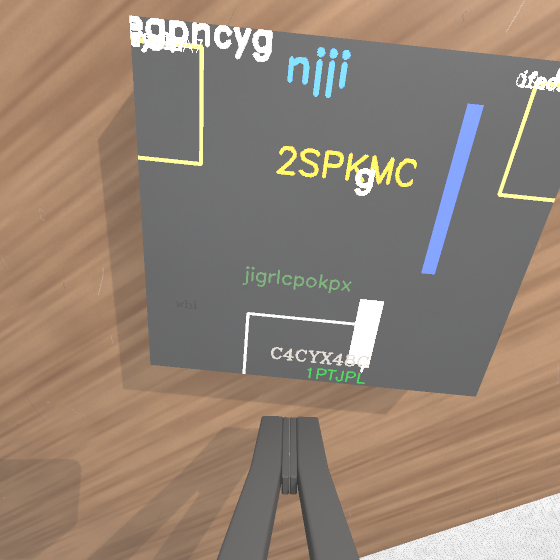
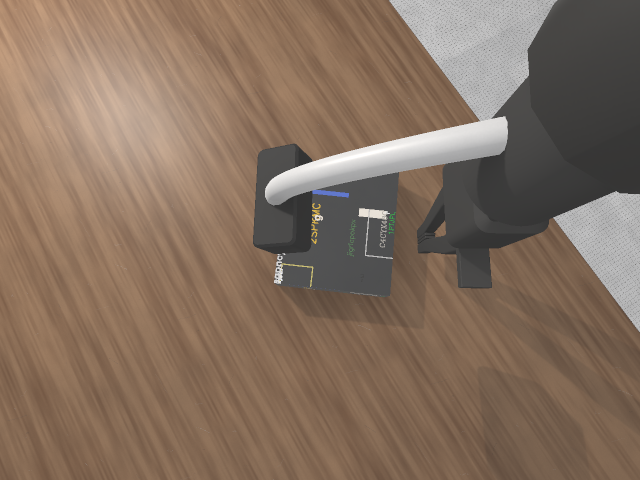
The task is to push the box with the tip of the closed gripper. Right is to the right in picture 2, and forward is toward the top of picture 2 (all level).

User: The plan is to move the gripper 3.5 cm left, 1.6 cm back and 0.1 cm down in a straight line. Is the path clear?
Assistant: No
